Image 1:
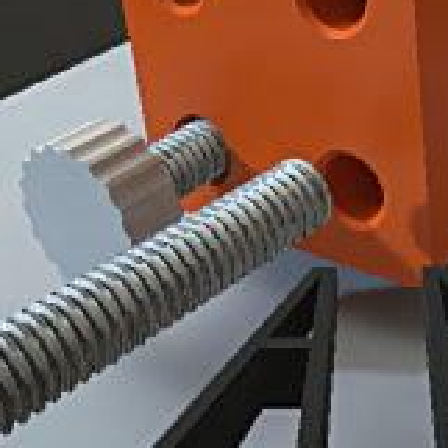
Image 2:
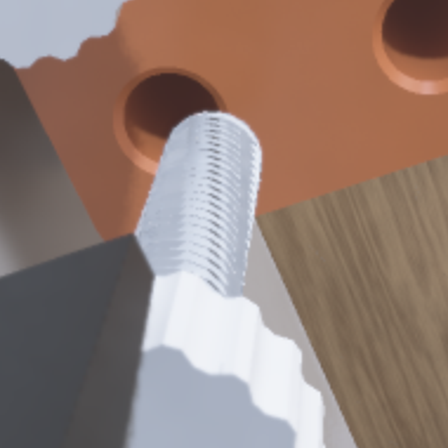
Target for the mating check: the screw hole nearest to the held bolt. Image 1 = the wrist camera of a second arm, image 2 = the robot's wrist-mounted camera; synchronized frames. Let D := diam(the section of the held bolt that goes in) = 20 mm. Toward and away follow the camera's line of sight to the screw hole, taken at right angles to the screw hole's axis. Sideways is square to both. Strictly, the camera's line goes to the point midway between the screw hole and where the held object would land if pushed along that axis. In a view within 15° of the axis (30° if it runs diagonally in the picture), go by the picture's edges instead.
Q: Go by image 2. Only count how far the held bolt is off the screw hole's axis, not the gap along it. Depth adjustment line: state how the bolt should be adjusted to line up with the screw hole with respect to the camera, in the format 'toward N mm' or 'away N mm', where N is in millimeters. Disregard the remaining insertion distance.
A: away 3.8 mm
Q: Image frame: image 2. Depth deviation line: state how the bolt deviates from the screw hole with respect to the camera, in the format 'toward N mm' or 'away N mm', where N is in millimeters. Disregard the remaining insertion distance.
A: toward 3.8 mm
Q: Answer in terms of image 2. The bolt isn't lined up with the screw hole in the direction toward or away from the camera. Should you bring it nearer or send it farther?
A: Farther
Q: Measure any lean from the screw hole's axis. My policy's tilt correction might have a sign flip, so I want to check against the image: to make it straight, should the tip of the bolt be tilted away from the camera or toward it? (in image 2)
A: The tip should be tilted toward the camera.
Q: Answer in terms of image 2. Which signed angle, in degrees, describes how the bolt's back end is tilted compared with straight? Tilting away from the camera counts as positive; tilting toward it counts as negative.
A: -4°
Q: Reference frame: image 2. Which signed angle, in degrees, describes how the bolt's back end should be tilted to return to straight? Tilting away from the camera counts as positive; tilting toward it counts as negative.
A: +4°
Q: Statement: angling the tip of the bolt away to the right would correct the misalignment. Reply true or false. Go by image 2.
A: false
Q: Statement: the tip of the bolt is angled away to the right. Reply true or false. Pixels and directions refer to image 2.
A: true
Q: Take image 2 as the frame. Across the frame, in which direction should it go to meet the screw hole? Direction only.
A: left
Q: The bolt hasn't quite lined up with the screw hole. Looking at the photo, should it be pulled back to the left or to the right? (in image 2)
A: It should be pulled back to the left.
